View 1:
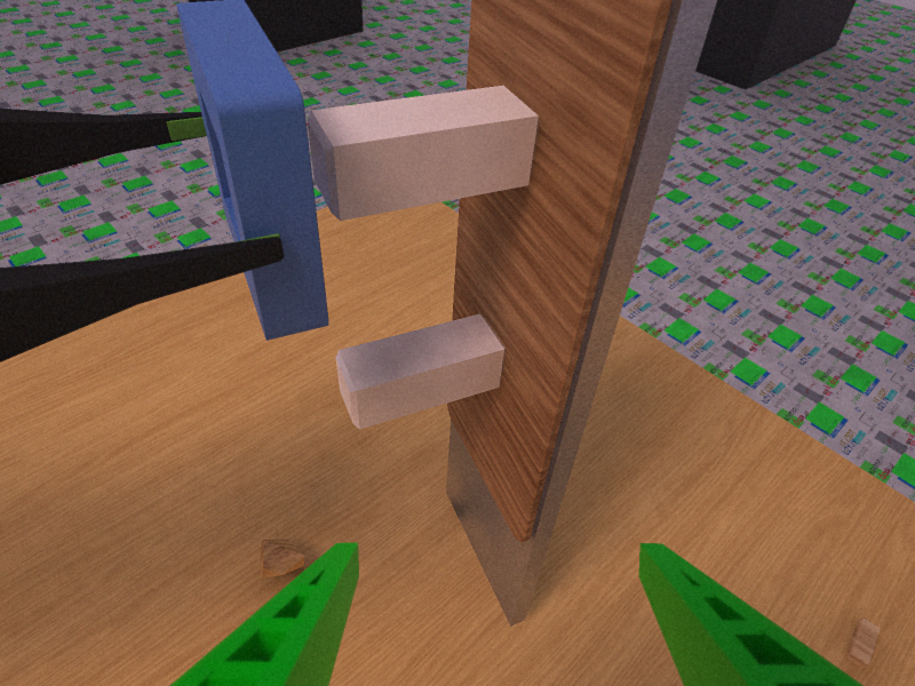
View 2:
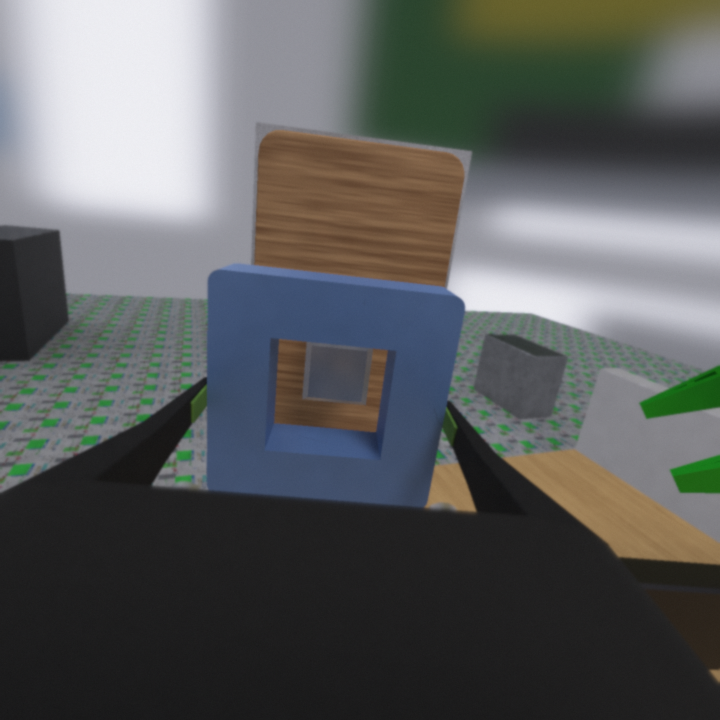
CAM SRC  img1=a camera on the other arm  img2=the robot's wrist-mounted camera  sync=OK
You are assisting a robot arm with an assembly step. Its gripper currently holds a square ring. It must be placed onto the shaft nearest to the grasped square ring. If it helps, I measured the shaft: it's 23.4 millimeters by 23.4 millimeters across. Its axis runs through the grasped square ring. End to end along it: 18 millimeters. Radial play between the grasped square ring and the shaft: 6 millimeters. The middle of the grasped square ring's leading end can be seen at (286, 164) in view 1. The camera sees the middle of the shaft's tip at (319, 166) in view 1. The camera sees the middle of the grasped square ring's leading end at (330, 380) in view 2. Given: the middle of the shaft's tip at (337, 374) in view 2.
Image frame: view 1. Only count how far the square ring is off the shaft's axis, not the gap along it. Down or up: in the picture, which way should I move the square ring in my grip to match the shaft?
down
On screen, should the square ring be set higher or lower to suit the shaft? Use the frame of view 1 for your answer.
lower
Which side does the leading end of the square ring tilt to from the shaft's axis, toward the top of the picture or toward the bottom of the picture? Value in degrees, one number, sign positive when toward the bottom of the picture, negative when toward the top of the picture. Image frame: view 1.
0.2
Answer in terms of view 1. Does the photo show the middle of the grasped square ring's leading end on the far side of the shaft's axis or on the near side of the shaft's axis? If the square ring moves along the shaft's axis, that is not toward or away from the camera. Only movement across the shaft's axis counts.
far side
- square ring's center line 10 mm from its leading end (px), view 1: (251, 170)
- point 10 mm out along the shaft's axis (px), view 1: (284, 172)
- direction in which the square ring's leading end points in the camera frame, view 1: [0.91, -0.25, 0.33]
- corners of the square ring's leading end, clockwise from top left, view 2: (226, 261), (451, 287), (416, 478), (222, 462)
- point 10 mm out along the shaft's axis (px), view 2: (336, 385)
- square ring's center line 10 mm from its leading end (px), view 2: (329, 391)
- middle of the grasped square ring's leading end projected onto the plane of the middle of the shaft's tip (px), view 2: (331, 371)
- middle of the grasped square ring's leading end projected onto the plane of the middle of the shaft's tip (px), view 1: (316, 160)
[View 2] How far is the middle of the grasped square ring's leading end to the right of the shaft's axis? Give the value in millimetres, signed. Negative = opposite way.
-2
